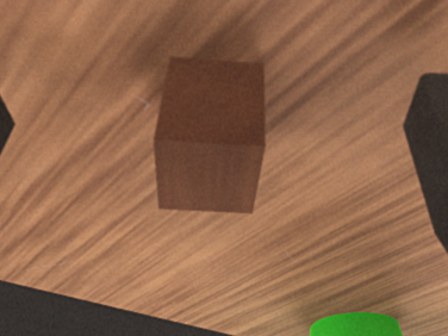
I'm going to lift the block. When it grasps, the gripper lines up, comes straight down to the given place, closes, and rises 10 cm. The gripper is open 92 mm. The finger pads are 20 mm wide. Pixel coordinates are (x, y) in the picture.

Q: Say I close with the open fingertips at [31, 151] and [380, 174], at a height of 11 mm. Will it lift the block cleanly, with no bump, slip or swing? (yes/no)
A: yes
